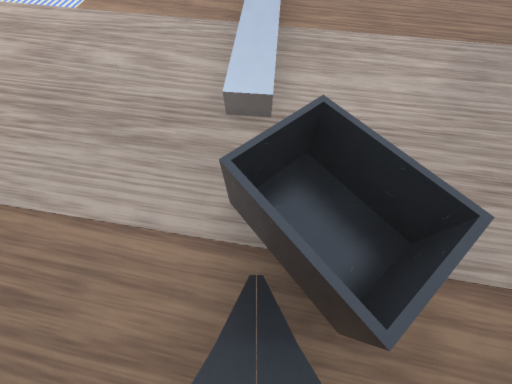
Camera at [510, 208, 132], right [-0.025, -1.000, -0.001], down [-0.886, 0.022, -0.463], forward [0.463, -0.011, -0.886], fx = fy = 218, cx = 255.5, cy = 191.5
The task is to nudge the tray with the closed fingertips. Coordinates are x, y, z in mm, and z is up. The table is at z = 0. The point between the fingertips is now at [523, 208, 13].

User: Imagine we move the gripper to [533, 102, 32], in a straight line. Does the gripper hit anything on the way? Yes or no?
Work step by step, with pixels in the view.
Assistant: Path of the gripper's tip: [256, 277] to [486, 244]
Height above the table: 13 mm to 32 mm
After 16 mm, a finger hits the tray at [295, 270].
Answer: Yes
